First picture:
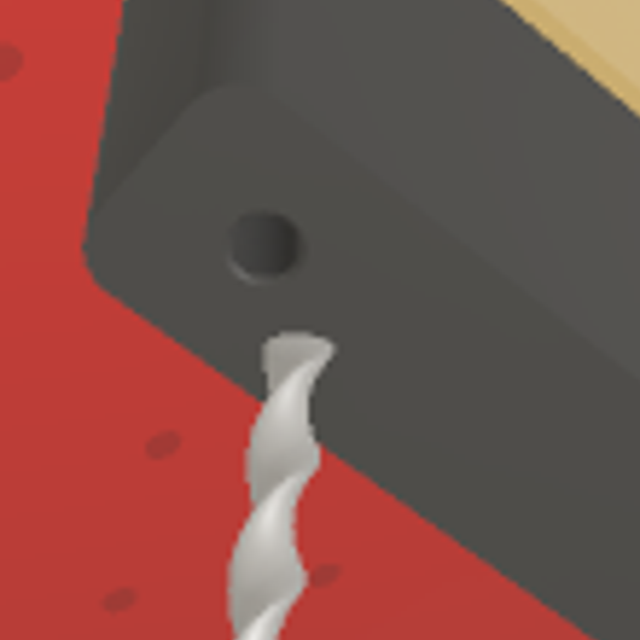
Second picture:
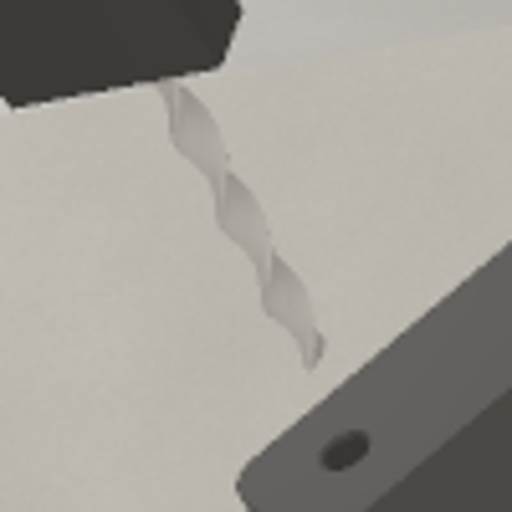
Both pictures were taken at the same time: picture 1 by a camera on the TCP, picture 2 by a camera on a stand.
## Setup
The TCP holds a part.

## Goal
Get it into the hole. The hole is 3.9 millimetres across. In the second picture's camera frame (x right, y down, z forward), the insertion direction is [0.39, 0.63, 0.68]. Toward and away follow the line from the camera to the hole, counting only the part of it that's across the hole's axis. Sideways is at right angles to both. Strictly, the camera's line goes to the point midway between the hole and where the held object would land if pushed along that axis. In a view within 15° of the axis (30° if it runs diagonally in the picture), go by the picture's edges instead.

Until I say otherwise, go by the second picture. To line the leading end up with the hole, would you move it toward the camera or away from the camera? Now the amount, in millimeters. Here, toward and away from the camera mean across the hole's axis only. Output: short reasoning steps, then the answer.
The second picture: leading end at [313, 353], hole at [344, 450]
The first picture: leading end at [299, 347], hole at [265, 249]
Let g be the gap along the axis, d the offset away from the second picture's camera, and s the offset to the right in the second picture
s ≈ 2.0 mm
In the second picture it looks 7.8 mm out along the axis: 0.82 g + 0.58 d = 7.8
In the first picture it looks 5.0 mm out along the axis: 0.47 g - 0.56 d + 0.68 s = 5.0
Solving: g = 8.9 mm, d = 0.9 mm
Final answer: 0.9 mm toward
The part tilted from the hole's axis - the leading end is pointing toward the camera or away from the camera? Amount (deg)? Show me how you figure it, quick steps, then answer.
Leading end at [313, 353]
20 mm back along its center line: [218, 178]
If it were straight, that would be at [200, 168]
The difference has a component of 16.5 px toward the camera
At about 7.05 px/mm, that's 16.5 / 7.05 = 2.3 mm
Its tail end leans asin(2.3 / 20) = 7° that way, so its leading end points away from the camera
Final answer: 7° away
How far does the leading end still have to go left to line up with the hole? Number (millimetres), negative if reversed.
+2.0
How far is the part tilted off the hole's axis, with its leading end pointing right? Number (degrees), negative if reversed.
-2
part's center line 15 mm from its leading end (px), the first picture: [274, 532]
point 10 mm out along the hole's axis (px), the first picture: [260, 341]
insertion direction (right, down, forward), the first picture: [0.00, -0.63, 0.77]
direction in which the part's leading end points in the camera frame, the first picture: [0.07, -0.71, 0.70]
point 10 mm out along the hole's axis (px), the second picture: [289, 362]
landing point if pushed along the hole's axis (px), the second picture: [362, 431]
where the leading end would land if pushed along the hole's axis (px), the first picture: [301, 265]
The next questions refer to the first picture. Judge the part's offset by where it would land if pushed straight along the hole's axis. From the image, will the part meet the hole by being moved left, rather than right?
Yes
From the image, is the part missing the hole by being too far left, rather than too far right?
No
